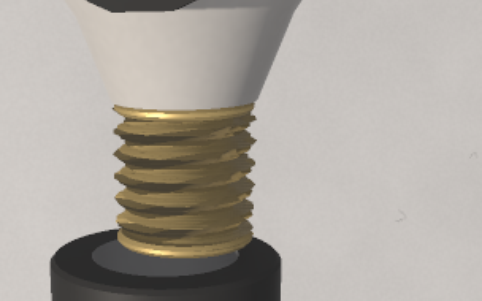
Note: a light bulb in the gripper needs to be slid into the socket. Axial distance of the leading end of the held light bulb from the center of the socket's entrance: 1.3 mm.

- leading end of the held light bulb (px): [184, 239]
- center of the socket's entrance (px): [164, 253]
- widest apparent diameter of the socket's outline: 147 px
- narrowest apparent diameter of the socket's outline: 42 px
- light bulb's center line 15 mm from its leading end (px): [184, 62]
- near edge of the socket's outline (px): [164, 276]
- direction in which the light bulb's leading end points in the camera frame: [0.03, 0.95, 0.30]
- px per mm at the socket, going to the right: 11.6
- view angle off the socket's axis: 73°
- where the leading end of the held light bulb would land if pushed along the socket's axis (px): [184, 253]
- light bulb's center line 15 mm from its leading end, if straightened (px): [184, 62]
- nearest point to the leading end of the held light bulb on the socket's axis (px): [164, 239]
